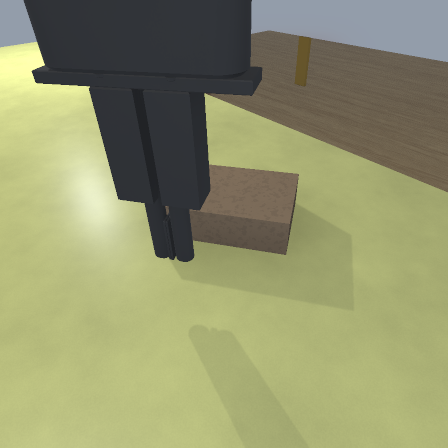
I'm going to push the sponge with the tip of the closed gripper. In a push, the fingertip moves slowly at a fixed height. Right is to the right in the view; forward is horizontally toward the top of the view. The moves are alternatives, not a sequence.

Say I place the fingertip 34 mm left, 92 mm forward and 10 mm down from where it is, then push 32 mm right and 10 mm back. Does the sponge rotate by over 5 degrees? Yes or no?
No

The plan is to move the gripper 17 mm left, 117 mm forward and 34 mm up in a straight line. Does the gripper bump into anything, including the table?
No.

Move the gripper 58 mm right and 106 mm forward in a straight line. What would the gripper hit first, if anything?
The sponge

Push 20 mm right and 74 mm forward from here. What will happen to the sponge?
It slides, and turns clockwise by about 15° (seen from above).

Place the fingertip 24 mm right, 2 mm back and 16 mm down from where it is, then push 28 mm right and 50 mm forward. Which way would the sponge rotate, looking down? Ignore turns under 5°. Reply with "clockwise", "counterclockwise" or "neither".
counterclockwise

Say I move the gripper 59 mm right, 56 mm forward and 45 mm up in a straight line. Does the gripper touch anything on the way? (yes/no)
no

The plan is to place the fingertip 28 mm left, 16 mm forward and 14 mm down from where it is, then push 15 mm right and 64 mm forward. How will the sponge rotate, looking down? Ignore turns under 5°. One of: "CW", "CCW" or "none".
CW

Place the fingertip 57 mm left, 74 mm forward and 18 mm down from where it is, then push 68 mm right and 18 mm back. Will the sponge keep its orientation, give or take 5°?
No.

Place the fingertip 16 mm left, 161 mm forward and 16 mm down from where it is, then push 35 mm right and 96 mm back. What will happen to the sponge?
It slides, and turns counterclockwise by about 30° (seen from above).

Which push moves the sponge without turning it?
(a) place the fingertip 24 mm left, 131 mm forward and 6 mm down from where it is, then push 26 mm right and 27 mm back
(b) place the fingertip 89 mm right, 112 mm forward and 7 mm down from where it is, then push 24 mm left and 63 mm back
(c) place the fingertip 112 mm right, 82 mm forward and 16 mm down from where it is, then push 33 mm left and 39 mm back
(a)

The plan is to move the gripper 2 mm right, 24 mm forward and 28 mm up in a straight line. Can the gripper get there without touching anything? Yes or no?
Yes

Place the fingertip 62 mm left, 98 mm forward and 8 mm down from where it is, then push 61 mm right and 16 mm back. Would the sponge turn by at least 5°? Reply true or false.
false

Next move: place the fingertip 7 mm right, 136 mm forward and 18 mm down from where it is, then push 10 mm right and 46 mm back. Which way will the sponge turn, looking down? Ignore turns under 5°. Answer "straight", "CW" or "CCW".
CCW
